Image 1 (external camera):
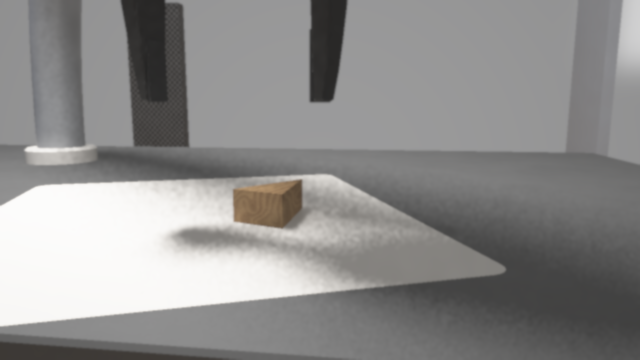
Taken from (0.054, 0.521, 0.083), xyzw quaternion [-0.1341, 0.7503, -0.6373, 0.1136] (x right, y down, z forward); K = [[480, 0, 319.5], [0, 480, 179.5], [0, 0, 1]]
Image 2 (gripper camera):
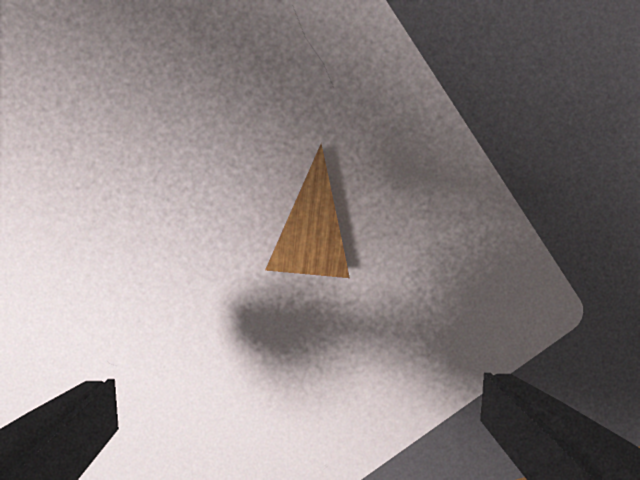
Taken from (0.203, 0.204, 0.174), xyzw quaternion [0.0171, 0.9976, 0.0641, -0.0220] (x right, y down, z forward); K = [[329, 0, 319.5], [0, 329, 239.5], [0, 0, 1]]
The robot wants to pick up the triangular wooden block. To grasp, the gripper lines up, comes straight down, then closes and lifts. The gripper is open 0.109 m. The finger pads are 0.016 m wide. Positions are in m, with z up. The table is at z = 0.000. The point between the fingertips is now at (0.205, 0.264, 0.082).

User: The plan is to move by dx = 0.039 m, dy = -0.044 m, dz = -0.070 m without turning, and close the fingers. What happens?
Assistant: A finger hits the triangular wooden block on the way in.

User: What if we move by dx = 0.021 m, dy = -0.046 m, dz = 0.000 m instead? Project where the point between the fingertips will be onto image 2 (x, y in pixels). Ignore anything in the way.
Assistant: (222, 250)

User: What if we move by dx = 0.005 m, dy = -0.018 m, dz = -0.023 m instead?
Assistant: (287, 316)
